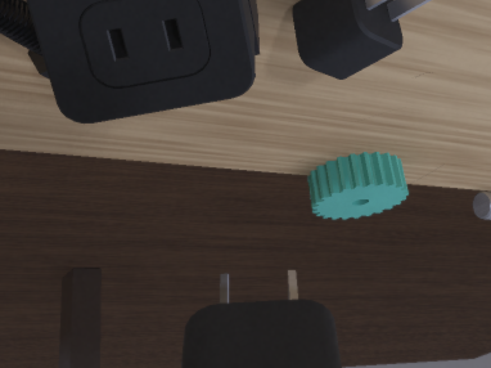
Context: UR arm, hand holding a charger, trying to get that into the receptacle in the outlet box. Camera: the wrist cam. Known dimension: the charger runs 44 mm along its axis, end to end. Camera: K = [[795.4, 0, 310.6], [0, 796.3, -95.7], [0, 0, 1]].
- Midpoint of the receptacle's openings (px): (145, 39)
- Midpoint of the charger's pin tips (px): (258, 284)
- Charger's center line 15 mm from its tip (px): (260, 348)
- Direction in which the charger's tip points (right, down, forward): [-0.08, -0.28, 0.96]
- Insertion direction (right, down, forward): [-0.08, -0.31, 0.95]
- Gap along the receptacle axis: 44 mm
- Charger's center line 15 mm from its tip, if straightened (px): (260, 350)

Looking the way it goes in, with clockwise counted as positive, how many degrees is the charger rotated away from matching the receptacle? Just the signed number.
+10

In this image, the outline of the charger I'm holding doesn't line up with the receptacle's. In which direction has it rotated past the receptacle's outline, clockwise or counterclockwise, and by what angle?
Clockwise, 10°.

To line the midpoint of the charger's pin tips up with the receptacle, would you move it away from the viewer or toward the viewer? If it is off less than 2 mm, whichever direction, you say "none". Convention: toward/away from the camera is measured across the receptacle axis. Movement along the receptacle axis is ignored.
Toward

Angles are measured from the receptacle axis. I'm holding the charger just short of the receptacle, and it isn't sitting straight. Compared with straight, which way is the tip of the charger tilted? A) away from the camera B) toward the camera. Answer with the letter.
A

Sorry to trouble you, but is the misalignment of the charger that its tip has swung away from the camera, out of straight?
Yes
